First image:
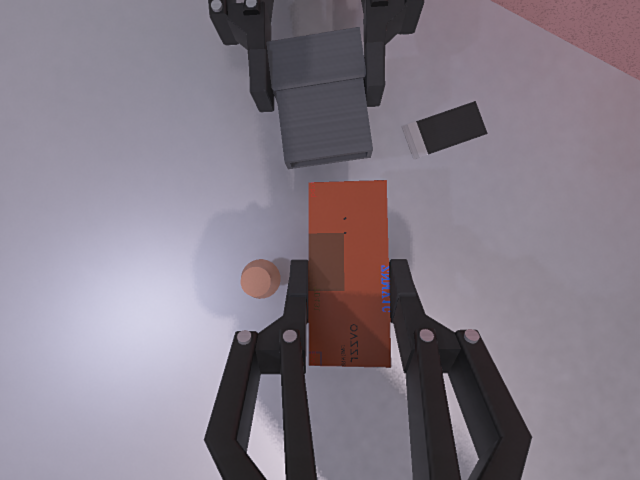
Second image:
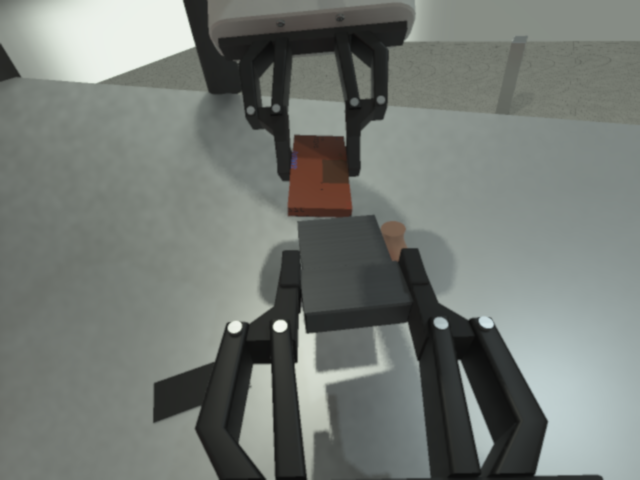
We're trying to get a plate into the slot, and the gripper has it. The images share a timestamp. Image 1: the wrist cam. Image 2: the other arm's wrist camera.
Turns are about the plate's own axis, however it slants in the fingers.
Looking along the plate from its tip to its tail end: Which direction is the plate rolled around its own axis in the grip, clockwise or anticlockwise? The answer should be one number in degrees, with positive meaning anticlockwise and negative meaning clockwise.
-6
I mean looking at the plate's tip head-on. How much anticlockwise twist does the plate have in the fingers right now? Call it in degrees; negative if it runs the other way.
-6
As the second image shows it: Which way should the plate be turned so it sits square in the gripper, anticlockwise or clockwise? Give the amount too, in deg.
anticlockwise, 6°
